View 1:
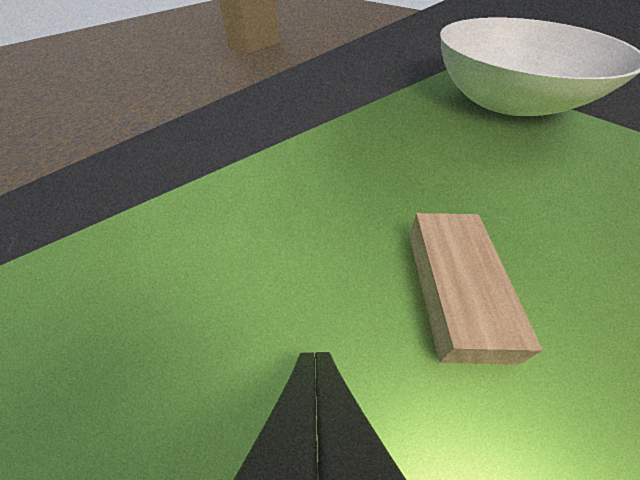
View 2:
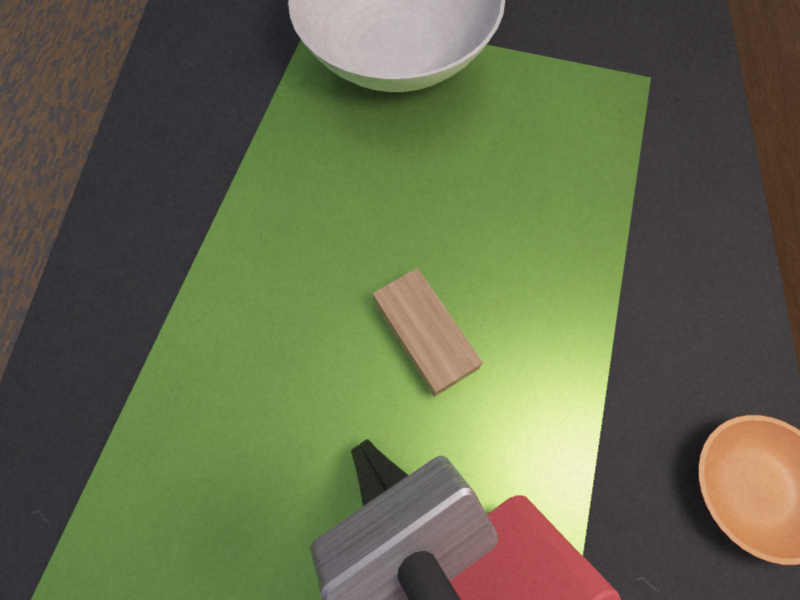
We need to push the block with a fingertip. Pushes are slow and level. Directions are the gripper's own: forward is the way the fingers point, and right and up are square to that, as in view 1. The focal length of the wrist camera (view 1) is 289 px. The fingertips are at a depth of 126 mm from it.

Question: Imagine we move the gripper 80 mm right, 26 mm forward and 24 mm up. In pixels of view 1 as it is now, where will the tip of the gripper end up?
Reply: [467, 281]

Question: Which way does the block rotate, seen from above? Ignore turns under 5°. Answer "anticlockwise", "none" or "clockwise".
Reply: anticlockwise
